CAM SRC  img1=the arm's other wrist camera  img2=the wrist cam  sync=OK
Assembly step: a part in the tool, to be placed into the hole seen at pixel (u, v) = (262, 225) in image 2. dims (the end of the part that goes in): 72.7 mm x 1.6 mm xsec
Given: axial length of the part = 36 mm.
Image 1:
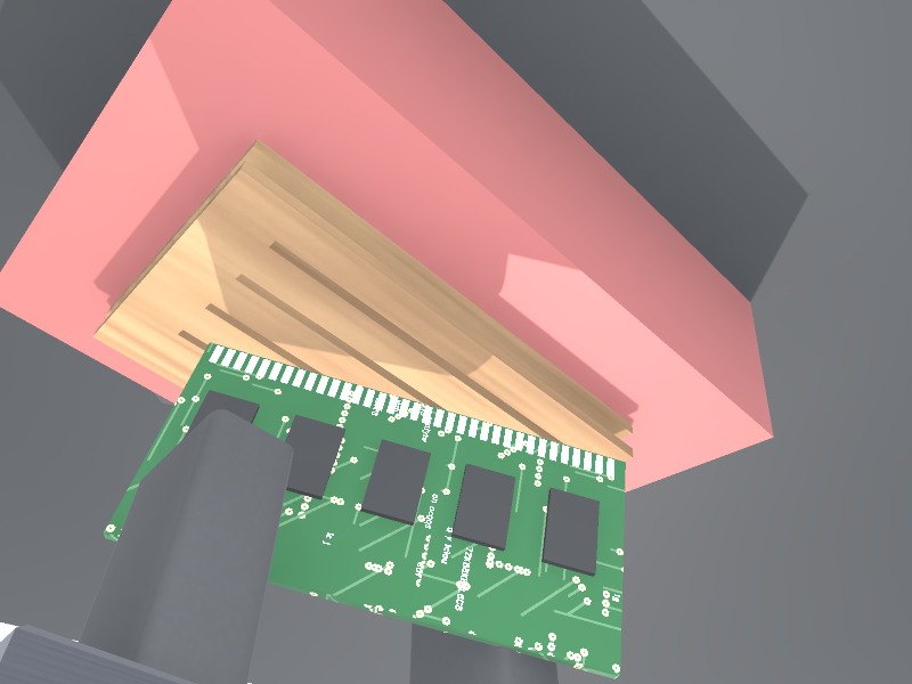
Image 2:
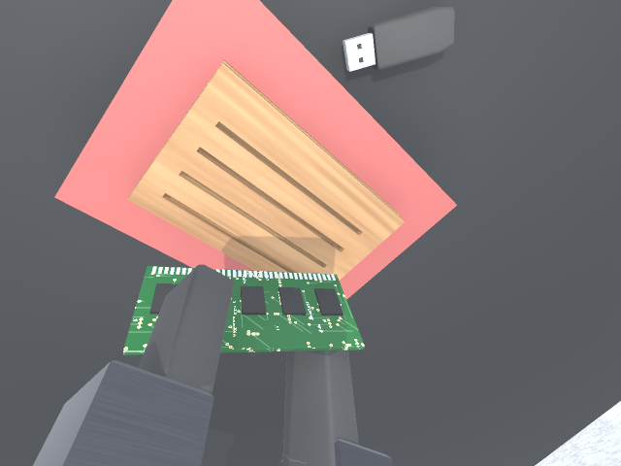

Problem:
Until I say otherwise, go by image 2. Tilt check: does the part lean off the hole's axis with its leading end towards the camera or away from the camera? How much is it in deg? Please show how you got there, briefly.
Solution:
Leading end at x=248, y=271
30 mm back along its center line: x=254, y=334
If it were straight, that would be at x=250, y=332
The difference has a component of 2.0 px away from the camera
At about 2.12 px/mm, that's 2.0 / 2.12 = 0.9 mm
Its back end leans asin(0.9 / 30) = 2° that way, so its leading end points towards the camera
=> Towards, 2 deg
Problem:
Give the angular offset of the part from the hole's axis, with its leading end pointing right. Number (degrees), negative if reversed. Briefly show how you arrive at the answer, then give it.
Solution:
Leading end at x=248, y=271
30 mm back along its center line: x=254, y=334
If it were straight, that would be at x=250, y=332
The difference has a component of 3.8 px right
At about 3.2 px/mm, that's 3.8 / 3.2 = 1.2 mm
Its back end leans asin(1.2 / 30) = 2° that way, so its leading end points left
=> -2
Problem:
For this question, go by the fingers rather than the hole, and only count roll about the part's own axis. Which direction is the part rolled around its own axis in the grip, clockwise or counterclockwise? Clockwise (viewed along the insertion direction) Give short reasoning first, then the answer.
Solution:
Across its leading end, its midline runs from x=151, y=267 to x=332, y=275
Square in the fingers, that would run from x=165, y=228 to x=312, y=304
So it's rolled about 30° counterclockwise
=> Counterclockwise
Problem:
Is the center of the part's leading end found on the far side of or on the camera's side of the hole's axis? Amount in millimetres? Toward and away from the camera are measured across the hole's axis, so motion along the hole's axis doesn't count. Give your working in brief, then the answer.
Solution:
Image 2: leading end at x=248, y=271, hole at x=262, y=225
Image 1: leading end at x=419, y=404, hole at x=399, y=383
Let g be the gap along the axis, d the offset away from image 2's camera, and s the offset to the right in image 2
s ≈ -6.1 mm
In image 2 it looks 17.4 mm out along the axis: 0.53 g + 0.85 d + 0.04 s = 17.4
In image 1 it looks 2.7 mm out along the axis: 0.79 g - 0.6 d + 0.1 s = 2.7
Solving: g = 13.5 mm, d = 12.3 mm
=> Far side, 12.3 mm
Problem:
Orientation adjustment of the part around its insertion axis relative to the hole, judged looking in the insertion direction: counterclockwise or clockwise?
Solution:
clockwise
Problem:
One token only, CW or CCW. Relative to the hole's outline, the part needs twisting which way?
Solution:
CW
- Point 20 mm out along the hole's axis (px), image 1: x=378, y=471
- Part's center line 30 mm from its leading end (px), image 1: x=375, y=567
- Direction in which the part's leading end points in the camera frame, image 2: [-0.19, -0.57, 0.80]
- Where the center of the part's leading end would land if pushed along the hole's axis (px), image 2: x=248, y=251
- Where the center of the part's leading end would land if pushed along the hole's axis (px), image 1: x=431, y=345
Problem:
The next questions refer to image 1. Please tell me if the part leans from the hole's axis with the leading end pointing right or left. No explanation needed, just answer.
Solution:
Right
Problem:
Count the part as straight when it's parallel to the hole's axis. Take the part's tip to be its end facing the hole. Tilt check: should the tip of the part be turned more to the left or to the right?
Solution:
left
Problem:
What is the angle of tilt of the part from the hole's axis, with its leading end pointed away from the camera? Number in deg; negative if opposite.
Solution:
1
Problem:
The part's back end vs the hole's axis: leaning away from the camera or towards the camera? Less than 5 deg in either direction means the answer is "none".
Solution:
none
